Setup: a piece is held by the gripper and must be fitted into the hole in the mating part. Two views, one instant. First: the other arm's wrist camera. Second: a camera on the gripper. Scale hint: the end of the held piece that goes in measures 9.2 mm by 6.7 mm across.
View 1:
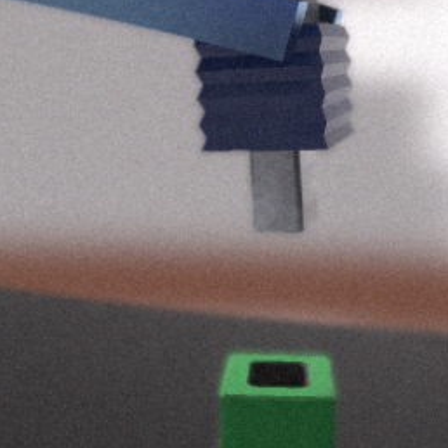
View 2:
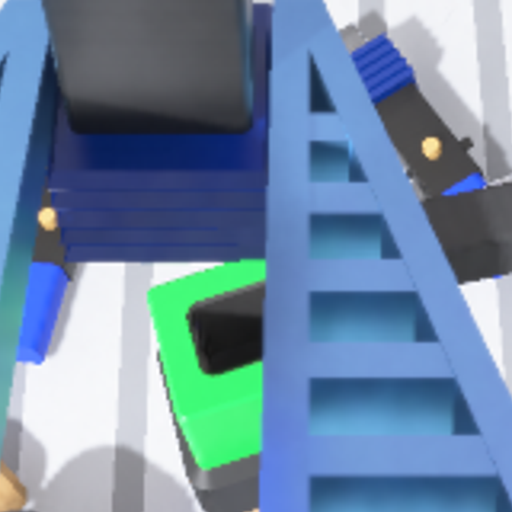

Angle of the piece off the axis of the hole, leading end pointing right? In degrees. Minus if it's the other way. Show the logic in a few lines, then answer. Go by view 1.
Leading end at (287,224)
20 mm back along its center line: (278,74)
If it were straight, that would be at (291,74)
The difference has a component of 12.3 px left
At about 7.66 px/mm, that's 12.3 / 7.66 = 1.6 mm
Its tail end leans asin(1.6 / 20) = 5° that way, so its leading end points right
So: 5
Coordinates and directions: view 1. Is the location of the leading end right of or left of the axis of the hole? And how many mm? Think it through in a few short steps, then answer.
Leading end at (287,224), hole at (278,373)
Gap along the axis ≈ 20.2 mm
Pushed straight in, it lands at (283,367)
Its miss has a component of 4.6 px right
Scale that way ≈ 7.31 px/mm
Offset = 4.6 / 7.31 = 0.6 mm
So: Right, 0.6 mm
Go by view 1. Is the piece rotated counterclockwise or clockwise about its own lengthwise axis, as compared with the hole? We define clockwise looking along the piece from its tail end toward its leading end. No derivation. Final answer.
Clockwise
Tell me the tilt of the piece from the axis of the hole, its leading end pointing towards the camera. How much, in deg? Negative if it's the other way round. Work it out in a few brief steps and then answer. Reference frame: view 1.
If it were straight, the piece would be seen about 82° from end-on
It's seen about 76° from end-on
Its tail end leans 82 - 76 = 6° closer to the camera, so its leading end points farther from the camera
So: -6
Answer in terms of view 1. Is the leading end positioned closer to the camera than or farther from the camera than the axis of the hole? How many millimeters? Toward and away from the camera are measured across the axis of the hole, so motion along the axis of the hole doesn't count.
Farther, 2.6 mm
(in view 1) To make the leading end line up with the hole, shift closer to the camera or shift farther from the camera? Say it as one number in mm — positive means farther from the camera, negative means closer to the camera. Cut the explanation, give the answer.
-2.6
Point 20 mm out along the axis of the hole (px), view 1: (282,228)
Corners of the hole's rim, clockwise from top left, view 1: (252,361), (304,362), (306,387), (249,385)
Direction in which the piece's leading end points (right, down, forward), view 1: [0.06, 0.98, 0.18]
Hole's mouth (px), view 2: (245,325)
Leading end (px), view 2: (182,229)
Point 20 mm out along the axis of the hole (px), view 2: (211,227)
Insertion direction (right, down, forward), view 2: [0.12, 0.63, 0.76]
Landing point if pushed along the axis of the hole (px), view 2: (218,327)
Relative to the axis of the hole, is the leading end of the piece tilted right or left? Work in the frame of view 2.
Left
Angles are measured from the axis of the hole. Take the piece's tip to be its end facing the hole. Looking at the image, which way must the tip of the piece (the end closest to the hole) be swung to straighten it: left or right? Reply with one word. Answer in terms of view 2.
right
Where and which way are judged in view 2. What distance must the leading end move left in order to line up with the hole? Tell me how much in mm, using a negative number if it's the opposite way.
-2.5
